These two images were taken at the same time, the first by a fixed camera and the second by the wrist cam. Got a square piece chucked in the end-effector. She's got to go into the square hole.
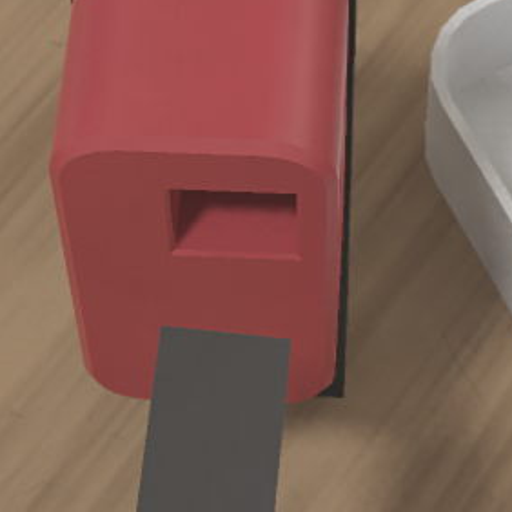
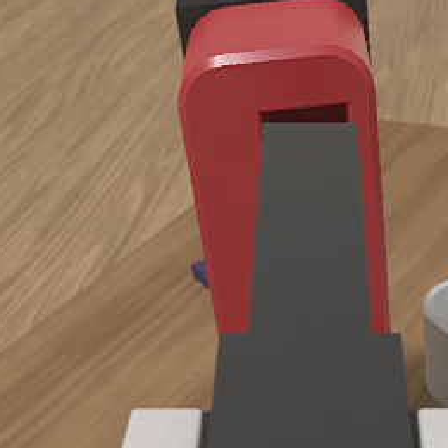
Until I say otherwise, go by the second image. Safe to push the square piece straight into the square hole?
Not yet. Tilt the square piece's back end 3 deg nearer to the camera, pivoting on its tip. Turn it 6 deg anticlockwise, as seen from its back end. Shift the square piece 7 mm further from the camera. Then push it straight in.
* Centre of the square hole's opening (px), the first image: [233, 225]
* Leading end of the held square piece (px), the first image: [222, 357]
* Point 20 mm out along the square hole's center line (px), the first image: [223, 350]
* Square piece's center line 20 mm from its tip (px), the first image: [205, 499]
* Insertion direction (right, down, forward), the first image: [0.01, -0.81, 0.59]
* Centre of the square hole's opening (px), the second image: [308, 150]
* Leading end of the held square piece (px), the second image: [310, 166]
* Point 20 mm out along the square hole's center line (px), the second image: [310, 191]
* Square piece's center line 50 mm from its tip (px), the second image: [310, 314]
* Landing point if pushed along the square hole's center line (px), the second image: [307, 117]
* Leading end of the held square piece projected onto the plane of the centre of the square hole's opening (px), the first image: [235, 200]
